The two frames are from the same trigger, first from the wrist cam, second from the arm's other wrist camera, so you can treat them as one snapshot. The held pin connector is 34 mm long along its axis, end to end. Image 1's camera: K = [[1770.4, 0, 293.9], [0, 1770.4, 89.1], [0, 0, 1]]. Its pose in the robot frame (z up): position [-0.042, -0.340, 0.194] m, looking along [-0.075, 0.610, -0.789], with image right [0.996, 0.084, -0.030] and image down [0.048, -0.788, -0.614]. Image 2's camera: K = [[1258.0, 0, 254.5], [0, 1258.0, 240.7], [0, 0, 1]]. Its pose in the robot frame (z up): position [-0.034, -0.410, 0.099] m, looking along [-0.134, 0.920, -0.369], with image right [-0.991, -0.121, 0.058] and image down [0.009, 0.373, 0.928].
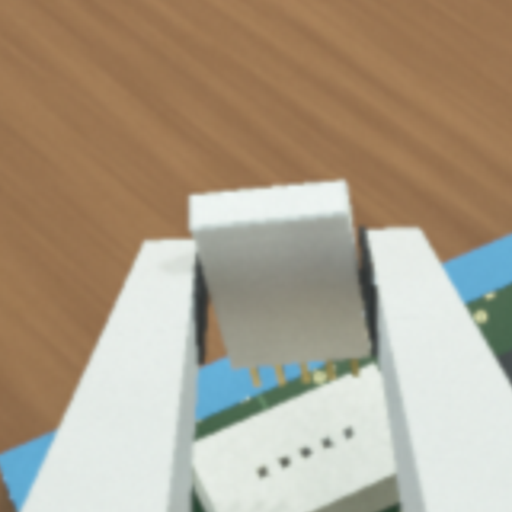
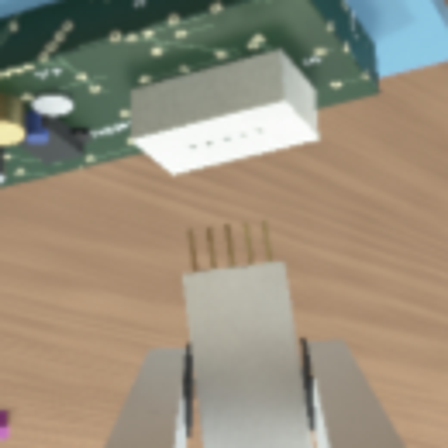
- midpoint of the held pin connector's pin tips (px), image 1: (306, 379)
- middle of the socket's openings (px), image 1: (306, 452)
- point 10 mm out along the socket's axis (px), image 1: (303, 408)
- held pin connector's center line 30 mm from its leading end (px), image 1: (273, 227)
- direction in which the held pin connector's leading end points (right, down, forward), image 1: [0.10, 0.58, 0.81]
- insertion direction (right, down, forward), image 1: [0.03, 0.61, 0.79]
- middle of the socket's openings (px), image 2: (225, 139)
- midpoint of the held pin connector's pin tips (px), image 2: (227, 225)
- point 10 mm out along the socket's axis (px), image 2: (229, 205)
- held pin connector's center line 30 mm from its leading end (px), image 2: (256, 438)
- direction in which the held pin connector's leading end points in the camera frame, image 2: [-0.13, -0.91, 0.40]
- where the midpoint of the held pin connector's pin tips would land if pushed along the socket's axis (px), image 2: (222, 146)
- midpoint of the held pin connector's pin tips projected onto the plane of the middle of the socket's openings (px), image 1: (309, 433)
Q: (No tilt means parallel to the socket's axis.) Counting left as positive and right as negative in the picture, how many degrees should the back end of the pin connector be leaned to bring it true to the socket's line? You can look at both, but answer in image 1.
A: -4°
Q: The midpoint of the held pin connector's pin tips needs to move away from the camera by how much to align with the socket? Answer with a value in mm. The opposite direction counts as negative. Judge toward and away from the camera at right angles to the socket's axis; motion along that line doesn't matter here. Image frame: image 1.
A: -2
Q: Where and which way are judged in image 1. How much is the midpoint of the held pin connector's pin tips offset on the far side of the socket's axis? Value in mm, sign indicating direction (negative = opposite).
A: 2
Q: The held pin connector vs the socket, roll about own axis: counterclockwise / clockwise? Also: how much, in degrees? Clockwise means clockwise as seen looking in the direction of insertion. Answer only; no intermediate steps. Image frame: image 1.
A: clockwise, 23°
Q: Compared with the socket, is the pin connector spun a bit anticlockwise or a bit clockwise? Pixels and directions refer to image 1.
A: clockwise
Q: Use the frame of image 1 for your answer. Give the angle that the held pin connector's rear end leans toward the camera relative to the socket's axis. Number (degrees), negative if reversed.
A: 2
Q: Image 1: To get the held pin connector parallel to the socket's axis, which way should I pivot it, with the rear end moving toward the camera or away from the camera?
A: away
